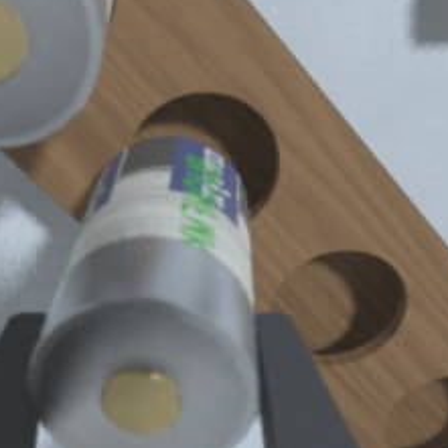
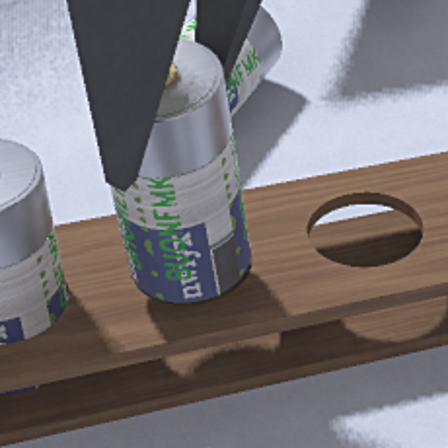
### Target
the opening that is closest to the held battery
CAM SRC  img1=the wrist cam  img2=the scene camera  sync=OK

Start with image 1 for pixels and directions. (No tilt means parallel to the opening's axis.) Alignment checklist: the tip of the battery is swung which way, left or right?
right

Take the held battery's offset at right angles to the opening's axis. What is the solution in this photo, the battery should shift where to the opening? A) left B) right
B

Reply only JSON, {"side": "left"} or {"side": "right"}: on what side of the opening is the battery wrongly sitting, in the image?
{"side": "left"}

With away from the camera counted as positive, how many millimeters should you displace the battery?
-3.4 mm

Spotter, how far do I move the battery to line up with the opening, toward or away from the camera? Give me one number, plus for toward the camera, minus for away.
+3.4 mm

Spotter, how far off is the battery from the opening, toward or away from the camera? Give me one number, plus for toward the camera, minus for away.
-3.4 mm
